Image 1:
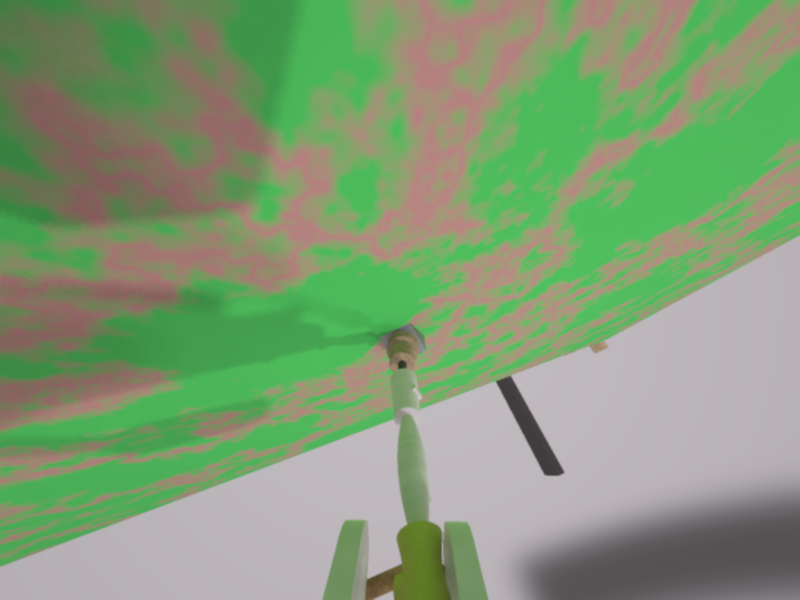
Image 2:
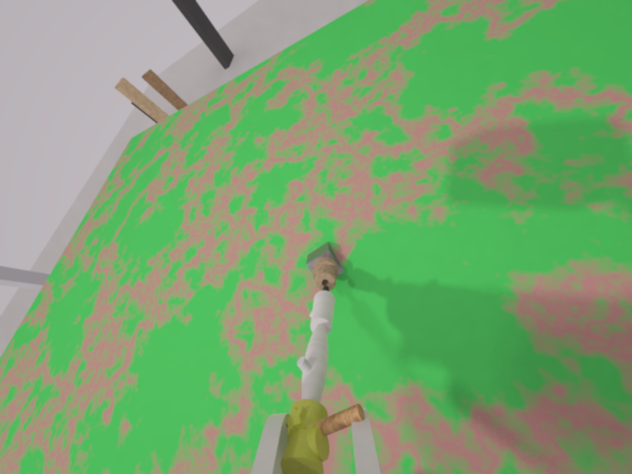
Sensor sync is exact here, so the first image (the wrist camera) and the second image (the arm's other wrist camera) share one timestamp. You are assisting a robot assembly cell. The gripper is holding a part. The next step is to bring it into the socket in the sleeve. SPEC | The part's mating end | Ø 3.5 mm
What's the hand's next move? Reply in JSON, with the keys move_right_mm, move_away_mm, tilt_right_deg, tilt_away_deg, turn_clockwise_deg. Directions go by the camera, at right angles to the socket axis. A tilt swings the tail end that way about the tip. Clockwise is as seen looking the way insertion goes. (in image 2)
{"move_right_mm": -0.3, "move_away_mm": -1.8, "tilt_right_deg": 5, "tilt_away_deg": 2, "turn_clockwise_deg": 0}
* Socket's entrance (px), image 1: x=402, y=364
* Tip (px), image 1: x=401, y=364
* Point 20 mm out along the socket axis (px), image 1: x=400, y=393
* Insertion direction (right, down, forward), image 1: [0.01, -0.28, 0.96]
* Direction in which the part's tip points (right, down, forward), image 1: [-0.07, -0.31, 0.95]
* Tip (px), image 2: x=326, y=288
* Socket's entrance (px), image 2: x=325, y=283
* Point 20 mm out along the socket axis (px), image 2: x=325, y=305
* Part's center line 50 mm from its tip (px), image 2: x=314, y=371
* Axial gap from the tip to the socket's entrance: 3 mm
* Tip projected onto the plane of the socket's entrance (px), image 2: x=325, y=285
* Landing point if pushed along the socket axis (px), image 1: x=401, y=360
